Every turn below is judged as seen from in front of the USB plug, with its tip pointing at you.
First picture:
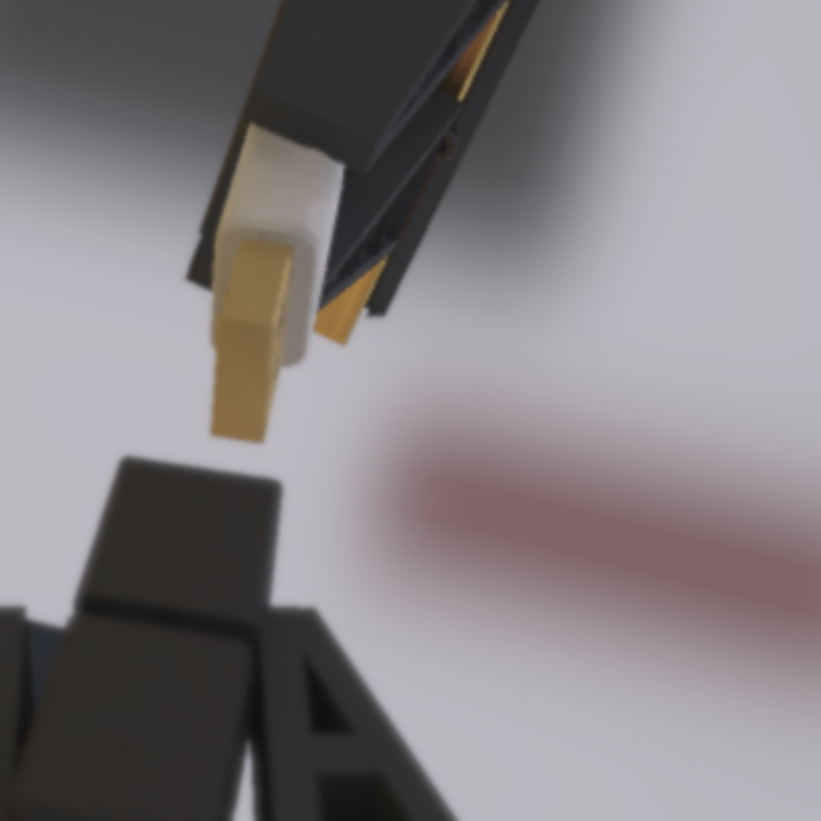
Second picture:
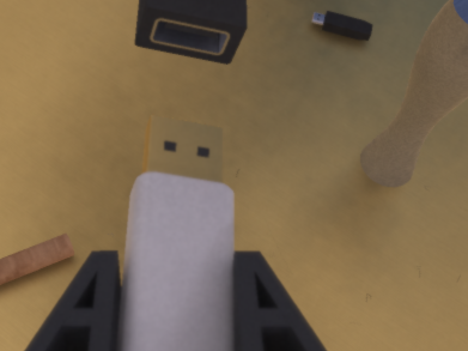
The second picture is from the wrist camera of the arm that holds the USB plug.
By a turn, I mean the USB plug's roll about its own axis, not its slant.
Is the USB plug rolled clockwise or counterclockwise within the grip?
counterclockwise
